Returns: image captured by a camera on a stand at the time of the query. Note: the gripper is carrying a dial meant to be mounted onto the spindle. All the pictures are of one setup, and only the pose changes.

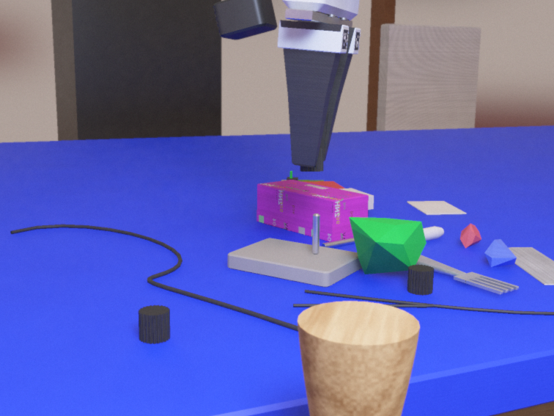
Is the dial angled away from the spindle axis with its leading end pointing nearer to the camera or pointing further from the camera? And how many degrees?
Nearer, 6°

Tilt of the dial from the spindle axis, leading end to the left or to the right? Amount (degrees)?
Right, 2°

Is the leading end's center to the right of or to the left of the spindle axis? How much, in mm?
Left, 4.0 mm
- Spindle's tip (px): (316, 213)
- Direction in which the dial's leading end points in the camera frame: [0.01, 1.00, 0.10]

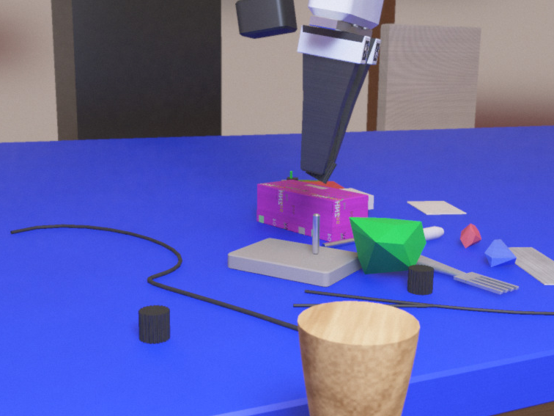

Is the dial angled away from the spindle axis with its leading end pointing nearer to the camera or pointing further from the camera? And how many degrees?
Nearer, 8°

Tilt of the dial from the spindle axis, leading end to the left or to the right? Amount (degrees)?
Left, 28°

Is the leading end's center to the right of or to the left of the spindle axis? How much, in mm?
Left, 1.2 mm
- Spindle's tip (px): (316, 213)
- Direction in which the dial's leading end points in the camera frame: [-0.49, 0.87, 0.09]

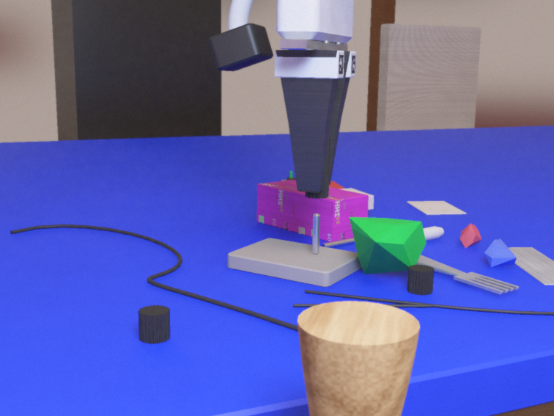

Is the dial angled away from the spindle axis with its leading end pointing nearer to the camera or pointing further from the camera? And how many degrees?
0°

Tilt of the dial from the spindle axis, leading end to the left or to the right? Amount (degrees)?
0°

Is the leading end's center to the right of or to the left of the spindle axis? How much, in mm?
0.0 mm
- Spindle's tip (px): (316, 213)
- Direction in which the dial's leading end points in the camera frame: [-0.01, 0.98, 0.20]
